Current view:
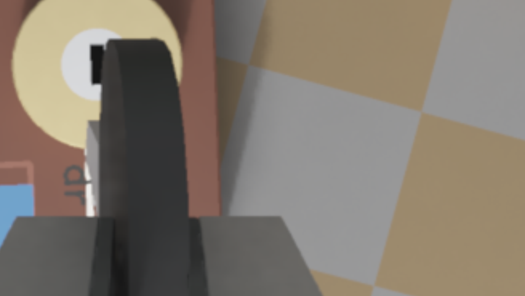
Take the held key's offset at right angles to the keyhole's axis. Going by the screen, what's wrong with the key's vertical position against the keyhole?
It's low

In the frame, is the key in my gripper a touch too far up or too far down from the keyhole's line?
down

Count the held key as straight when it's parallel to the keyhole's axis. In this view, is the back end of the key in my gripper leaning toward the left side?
No

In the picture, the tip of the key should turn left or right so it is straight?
right
